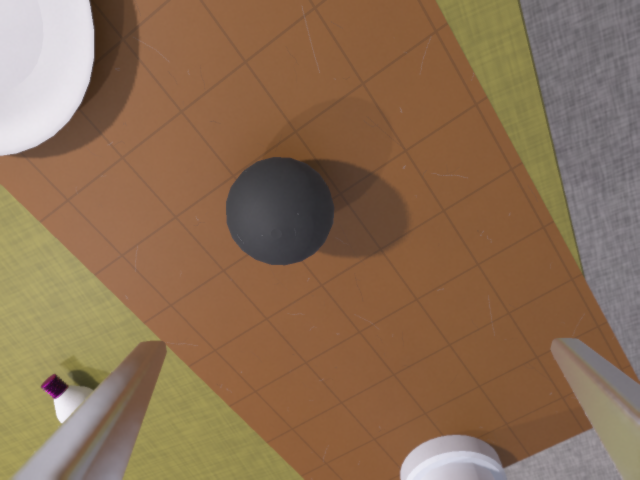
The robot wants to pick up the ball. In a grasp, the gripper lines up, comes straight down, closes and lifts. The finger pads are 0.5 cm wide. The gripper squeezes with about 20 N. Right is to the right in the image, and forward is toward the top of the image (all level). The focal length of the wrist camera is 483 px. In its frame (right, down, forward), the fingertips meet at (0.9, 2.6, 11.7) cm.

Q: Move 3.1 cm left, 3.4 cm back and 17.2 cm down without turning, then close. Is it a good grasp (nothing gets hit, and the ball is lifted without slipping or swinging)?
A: Yes.
